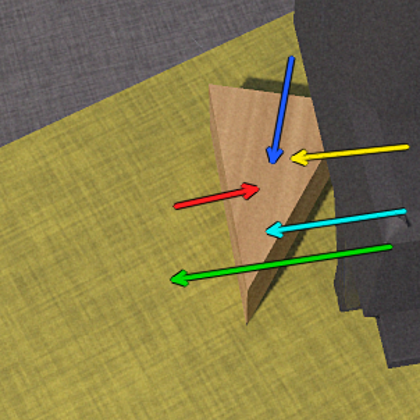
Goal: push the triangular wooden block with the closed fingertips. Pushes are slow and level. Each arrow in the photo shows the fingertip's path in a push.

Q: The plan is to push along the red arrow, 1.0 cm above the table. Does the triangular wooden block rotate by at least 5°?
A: No.
